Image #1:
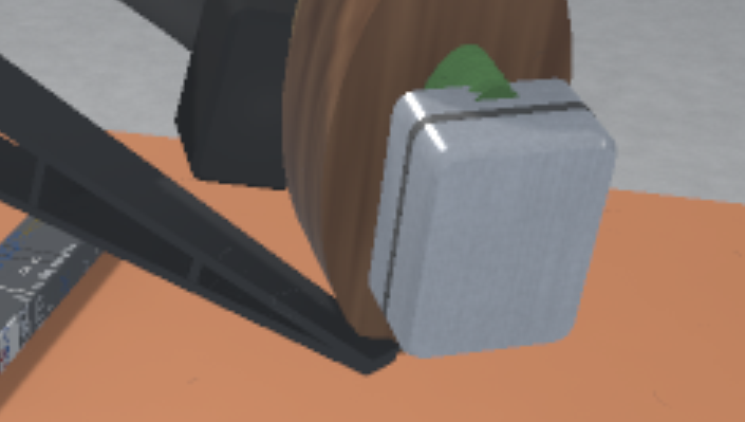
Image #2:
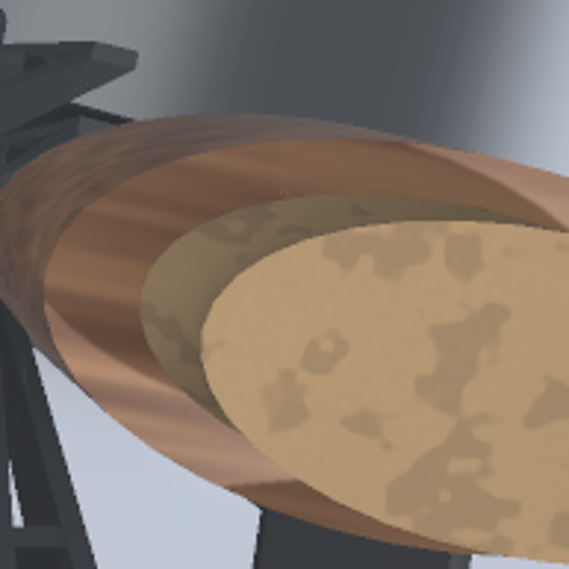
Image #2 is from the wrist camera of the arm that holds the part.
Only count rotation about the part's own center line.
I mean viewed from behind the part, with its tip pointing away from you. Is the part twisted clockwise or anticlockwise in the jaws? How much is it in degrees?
clockwise, 12°
